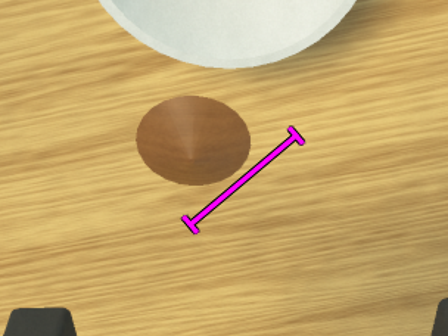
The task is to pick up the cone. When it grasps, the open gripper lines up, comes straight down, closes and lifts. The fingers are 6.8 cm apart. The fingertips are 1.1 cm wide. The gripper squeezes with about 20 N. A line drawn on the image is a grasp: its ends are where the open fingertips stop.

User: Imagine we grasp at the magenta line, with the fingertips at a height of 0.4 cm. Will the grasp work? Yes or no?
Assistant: No
